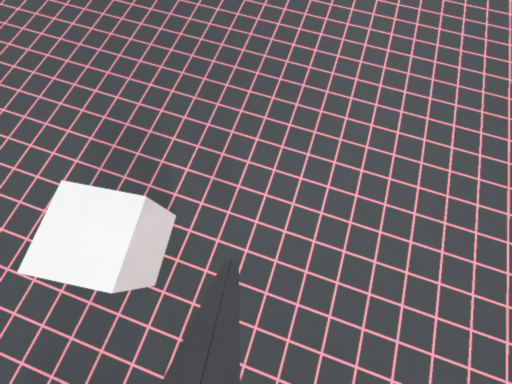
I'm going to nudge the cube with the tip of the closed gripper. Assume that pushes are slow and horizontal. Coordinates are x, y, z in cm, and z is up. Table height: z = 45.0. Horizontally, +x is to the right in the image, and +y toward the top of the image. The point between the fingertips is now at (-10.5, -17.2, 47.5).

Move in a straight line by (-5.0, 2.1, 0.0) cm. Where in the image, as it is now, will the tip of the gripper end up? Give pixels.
(134, 218)

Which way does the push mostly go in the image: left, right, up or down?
left

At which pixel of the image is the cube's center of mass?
(112, 238)

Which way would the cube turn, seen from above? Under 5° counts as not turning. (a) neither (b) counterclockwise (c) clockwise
b

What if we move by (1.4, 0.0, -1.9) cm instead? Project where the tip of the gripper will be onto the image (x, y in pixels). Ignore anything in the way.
(261, 263)
